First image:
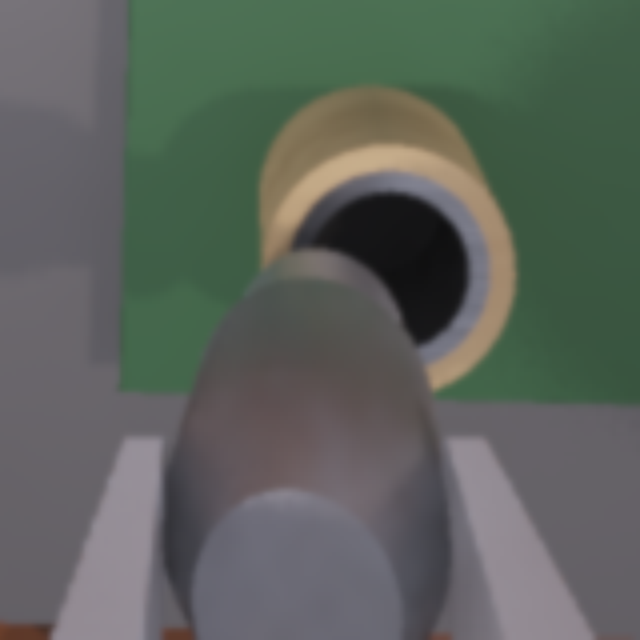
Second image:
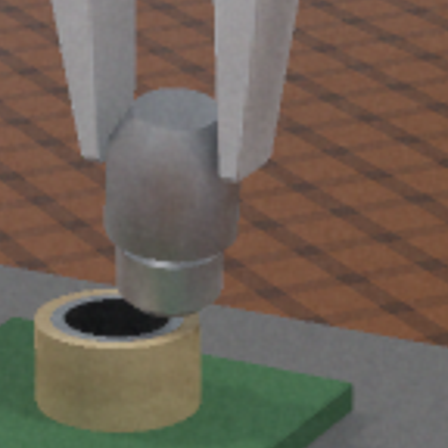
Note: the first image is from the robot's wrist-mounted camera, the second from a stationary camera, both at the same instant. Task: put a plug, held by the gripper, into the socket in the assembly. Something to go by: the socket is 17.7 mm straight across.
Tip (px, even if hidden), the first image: [320, 328]
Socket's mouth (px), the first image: [388, 271]
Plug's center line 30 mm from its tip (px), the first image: [302, 538]
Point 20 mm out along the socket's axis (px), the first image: [425, 416]
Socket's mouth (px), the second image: [116, 317]
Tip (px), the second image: [168, 298]
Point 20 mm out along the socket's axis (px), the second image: [114, 206]
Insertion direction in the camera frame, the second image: [0.08, 0.95, 0.31]
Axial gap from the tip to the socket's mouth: 4 mm
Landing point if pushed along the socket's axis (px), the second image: [168, 318]
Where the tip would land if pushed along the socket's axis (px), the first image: [317, 305]
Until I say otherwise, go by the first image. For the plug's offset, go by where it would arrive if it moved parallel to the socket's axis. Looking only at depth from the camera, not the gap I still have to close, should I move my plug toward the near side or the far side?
Toward the near side.
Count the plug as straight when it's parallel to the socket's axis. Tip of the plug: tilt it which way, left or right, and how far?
6° to the left
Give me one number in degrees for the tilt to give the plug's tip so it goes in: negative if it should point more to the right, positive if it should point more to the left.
+6°
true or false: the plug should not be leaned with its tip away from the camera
true
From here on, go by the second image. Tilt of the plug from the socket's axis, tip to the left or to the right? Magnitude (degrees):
Left, 2°
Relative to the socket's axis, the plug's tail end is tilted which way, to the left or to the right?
Right
